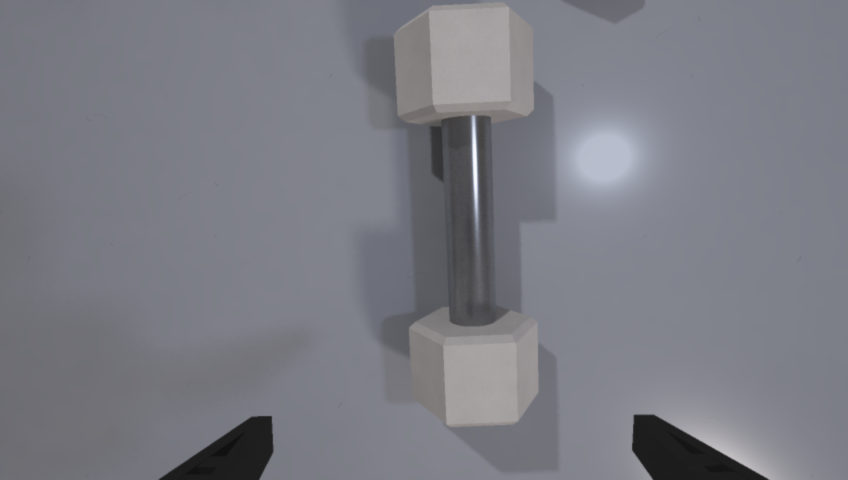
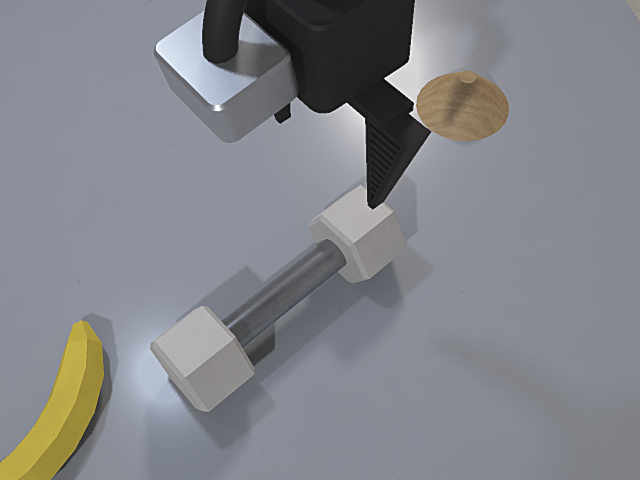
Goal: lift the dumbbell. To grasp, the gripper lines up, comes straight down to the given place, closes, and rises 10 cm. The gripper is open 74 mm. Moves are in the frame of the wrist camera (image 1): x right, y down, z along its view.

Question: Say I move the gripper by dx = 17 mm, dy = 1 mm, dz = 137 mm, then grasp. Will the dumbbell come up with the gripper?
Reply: No
